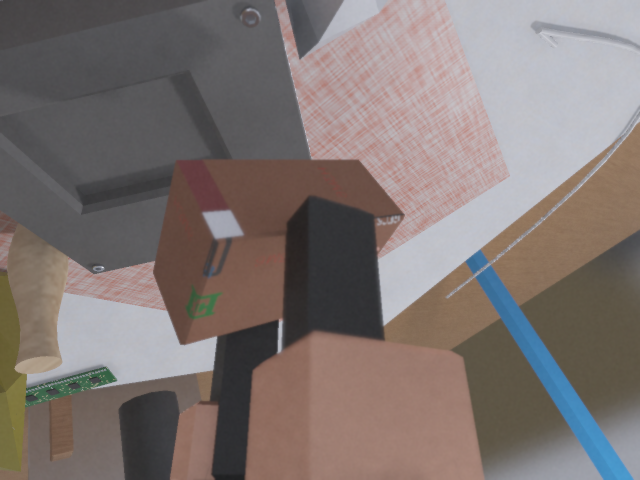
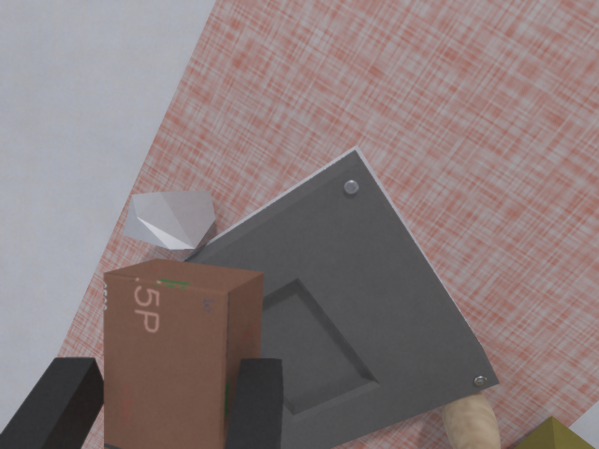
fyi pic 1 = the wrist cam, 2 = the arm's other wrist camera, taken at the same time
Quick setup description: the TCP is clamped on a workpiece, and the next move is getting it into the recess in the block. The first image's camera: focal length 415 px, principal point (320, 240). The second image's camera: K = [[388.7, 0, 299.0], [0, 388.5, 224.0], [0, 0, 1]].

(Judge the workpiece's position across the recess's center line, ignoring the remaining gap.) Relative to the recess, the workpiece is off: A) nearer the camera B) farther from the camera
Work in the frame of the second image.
A
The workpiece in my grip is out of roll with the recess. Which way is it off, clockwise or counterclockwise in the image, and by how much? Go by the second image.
Clockwise, by 35°.
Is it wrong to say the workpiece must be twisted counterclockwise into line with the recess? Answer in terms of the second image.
No
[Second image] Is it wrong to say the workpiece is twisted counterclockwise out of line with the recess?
Yes
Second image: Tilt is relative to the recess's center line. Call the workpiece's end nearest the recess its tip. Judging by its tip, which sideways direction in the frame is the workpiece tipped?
Right
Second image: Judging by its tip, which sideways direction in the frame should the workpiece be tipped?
Left
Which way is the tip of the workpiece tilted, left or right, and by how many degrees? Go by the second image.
Right, 15 degrees
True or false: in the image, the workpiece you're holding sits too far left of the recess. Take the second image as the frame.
True
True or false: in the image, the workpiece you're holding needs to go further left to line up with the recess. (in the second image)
False
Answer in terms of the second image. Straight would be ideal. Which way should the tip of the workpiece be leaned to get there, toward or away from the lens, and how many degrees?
Toward the lens, 13°
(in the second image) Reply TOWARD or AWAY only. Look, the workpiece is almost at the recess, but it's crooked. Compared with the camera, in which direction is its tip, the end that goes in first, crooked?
AWAY
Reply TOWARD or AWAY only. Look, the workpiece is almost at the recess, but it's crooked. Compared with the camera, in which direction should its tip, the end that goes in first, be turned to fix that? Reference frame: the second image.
TOWARD
